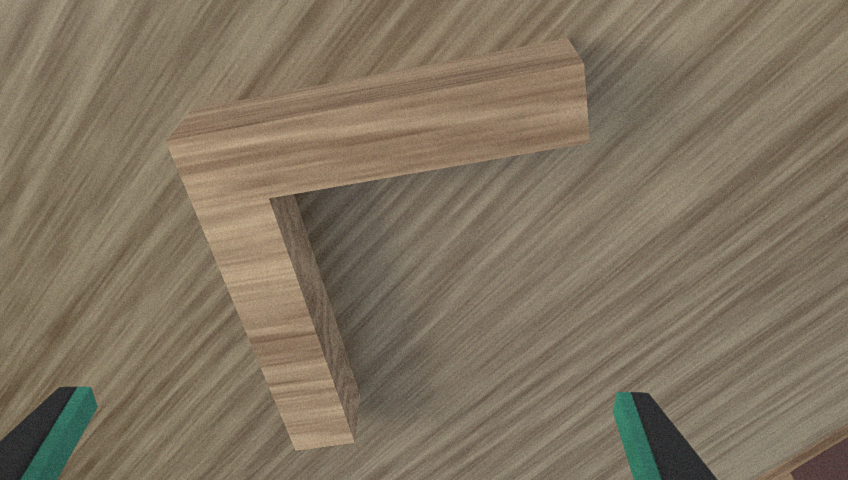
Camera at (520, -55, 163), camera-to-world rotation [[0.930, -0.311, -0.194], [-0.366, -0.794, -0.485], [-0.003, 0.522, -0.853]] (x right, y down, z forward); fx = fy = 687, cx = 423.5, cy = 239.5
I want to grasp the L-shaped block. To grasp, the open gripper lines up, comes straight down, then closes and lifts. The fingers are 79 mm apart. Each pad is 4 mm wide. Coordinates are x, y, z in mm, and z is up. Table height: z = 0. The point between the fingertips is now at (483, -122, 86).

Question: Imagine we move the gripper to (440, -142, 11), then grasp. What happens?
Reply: It's held firmly, and lifts cleanly.

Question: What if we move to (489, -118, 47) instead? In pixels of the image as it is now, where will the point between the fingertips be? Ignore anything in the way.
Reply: (395, 235)

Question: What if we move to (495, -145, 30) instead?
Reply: (465, 280)
